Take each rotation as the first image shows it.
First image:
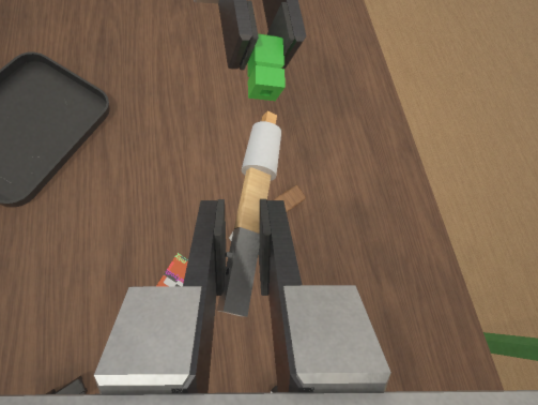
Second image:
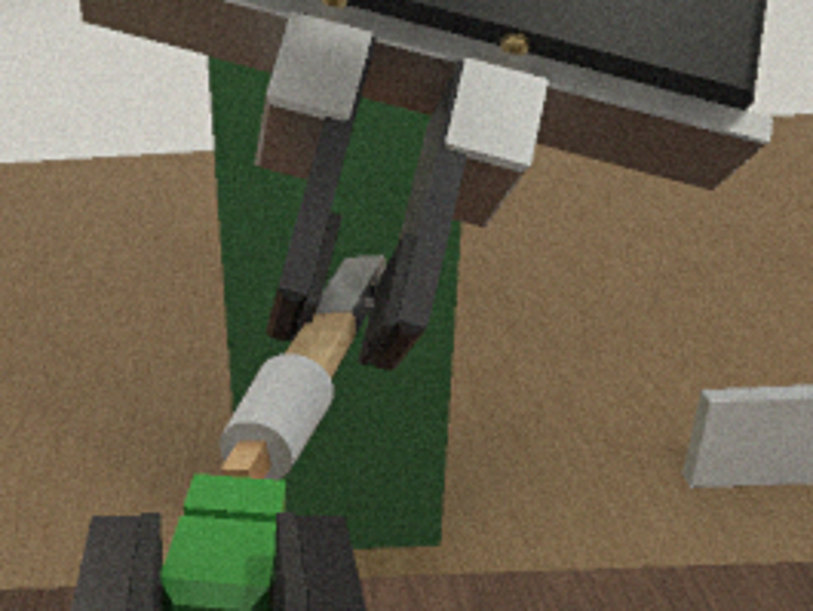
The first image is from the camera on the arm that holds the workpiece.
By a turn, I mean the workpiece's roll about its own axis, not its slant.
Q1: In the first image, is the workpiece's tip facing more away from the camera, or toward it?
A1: Away

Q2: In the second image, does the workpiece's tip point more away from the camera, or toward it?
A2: Toward

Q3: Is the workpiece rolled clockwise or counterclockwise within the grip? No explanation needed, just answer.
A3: Clockwise

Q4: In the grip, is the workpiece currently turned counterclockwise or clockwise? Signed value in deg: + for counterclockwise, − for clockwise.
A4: -26.4
